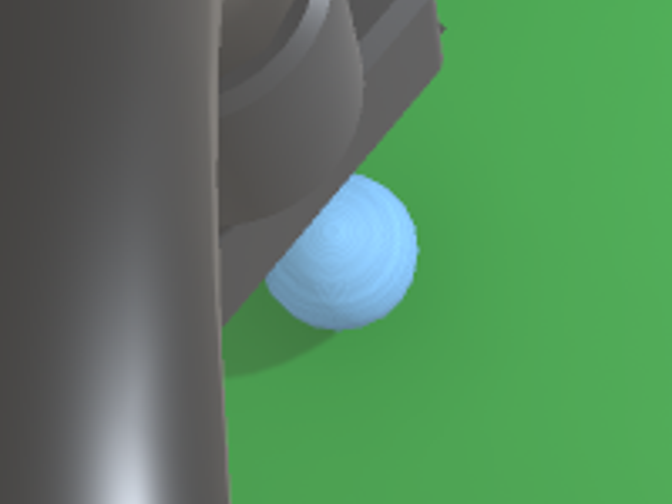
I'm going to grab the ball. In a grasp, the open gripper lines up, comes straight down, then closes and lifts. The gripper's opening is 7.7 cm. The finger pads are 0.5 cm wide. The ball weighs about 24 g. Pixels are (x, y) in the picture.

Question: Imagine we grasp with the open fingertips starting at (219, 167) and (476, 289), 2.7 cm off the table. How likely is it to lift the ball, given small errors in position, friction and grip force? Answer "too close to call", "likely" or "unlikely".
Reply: too close to call
